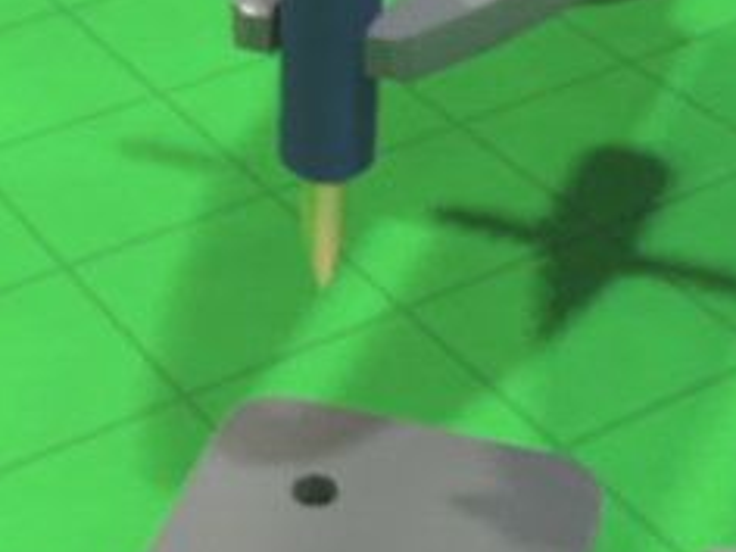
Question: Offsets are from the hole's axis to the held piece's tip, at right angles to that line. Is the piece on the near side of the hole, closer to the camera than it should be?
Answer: No
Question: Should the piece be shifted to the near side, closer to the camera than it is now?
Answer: Yes
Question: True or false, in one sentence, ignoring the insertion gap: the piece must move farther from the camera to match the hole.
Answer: False, it must not move farther from the camera.
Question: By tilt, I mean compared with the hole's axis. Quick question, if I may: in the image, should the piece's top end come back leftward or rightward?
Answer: It should come back 2° leftward.
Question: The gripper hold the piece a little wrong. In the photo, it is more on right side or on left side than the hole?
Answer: Right side
